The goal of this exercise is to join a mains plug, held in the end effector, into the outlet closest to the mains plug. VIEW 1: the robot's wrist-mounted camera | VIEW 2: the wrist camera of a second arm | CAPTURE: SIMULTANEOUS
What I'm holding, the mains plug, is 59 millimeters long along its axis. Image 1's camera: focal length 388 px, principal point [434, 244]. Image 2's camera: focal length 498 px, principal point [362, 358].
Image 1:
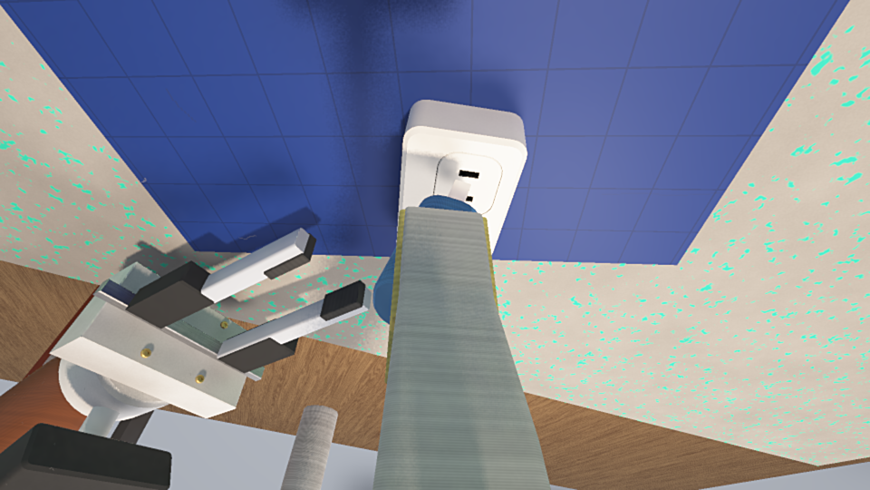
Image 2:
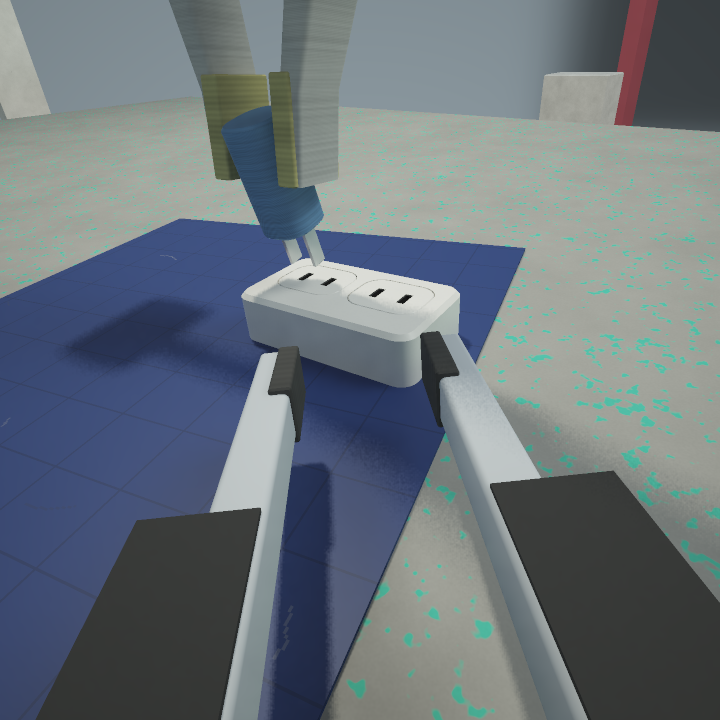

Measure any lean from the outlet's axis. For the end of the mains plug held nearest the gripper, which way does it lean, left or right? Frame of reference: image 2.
left
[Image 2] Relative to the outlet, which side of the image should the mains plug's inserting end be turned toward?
Left
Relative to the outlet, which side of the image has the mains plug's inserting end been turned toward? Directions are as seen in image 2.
Right
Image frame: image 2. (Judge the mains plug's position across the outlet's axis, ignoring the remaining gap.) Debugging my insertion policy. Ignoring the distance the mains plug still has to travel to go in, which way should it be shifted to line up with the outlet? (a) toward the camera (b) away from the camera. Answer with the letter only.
b
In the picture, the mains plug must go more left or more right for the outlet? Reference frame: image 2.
More right
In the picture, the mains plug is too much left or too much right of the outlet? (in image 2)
Too much left
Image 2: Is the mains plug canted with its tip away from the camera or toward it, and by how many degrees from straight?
Tip away from the camera, 7°
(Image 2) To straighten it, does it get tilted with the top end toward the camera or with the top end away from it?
Top away
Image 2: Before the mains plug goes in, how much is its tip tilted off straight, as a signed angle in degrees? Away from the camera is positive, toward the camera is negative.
+7°
